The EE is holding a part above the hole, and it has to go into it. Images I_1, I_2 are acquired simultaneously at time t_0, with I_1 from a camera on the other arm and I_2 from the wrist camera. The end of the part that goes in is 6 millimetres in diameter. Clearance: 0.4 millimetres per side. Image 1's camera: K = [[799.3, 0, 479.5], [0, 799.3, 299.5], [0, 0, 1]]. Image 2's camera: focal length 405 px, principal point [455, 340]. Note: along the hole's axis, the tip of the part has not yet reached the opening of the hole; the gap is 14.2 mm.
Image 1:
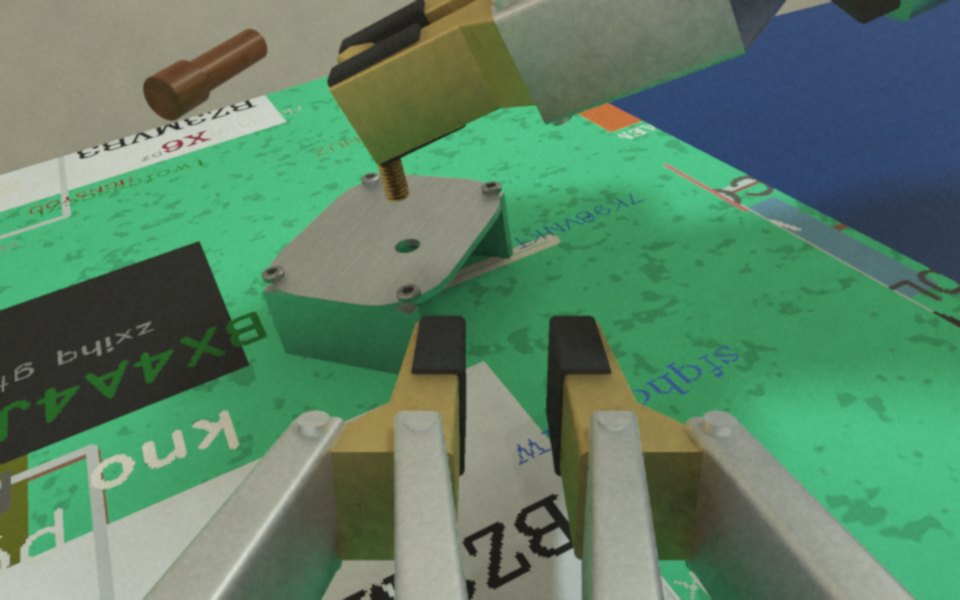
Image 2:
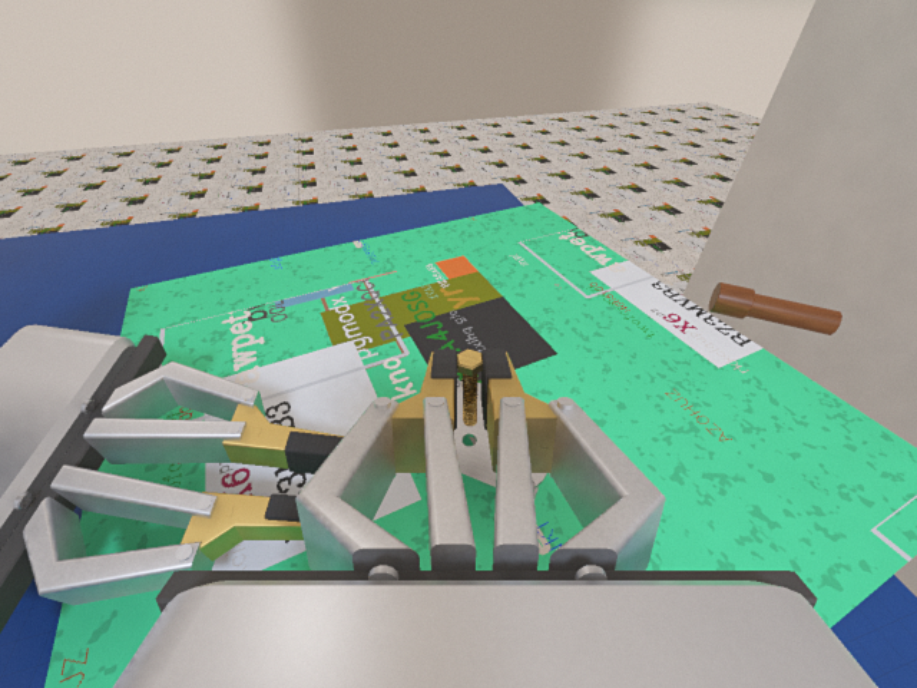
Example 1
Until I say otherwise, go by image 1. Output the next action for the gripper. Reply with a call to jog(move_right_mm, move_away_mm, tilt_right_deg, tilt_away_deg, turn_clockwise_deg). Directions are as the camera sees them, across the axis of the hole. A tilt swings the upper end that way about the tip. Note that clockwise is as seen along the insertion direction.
jog(-0.5, 0.1, 1, 1, 0)
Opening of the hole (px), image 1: [407, 245]
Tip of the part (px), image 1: [398, 196]
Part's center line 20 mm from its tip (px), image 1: [378, 120]
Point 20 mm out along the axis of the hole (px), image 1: [390, 175]
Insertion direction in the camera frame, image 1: [0.14, 0.80, 0.58]
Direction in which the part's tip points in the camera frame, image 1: [0.16, 0.78, 0.60]
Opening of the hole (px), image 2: [469, 440]
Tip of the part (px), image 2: [470, 421]
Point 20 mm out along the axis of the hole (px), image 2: [470, 411]
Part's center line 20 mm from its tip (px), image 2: [469, 388]
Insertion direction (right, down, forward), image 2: [0.00, 0.75, 0.66]
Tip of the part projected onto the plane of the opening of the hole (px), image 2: [469, 441]
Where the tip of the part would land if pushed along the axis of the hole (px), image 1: [409, 245]

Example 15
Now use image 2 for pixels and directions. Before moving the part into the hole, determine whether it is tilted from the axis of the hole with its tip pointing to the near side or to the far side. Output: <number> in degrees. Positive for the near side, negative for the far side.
+1
